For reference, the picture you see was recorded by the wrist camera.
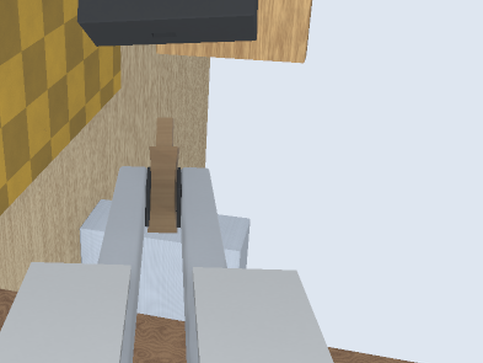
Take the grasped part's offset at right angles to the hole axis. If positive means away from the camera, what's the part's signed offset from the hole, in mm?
+45.2 mm
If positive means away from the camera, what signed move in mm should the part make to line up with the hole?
-45.2 mm
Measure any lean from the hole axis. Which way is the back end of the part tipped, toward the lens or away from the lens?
Away from the lens
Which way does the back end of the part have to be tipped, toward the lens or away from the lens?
Toward the lens
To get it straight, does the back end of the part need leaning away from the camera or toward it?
Toward the camera
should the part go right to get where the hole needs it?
no
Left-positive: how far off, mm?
-1.0 mm
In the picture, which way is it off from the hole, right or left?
right
